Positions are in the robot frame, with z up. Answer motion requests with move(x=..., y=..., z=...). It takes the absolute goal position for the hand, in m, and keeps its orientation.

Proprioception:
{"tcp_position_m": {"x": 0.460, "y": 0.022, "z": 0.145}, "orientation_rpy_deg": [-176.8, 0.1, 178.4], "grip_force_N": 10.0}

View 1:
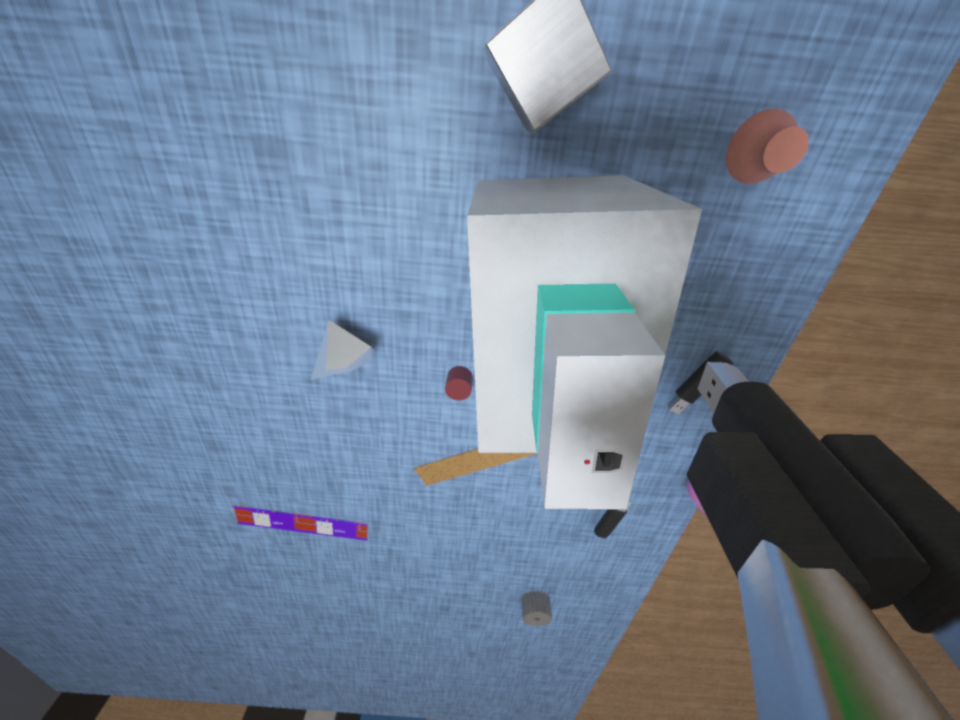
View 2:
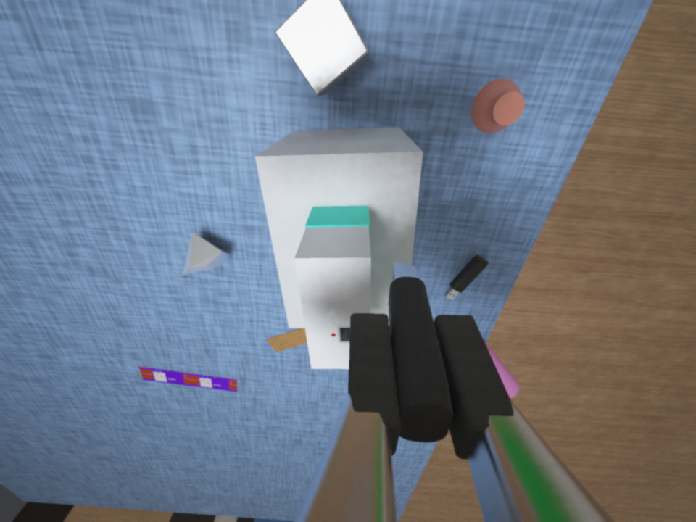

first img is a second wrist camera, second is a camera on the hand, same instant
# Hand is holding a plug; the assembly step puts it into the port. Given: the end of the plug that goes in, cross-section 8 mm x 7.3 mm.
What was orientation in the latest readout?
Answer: [-176.8, 0.1, 178.4]
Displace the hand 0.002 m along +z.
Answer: move(x=0.460, y=0.022, z=0.147)
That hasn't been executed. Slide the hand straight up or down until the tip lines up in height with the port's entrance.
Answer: move(x=0.460, y=0.022, z=0.139)
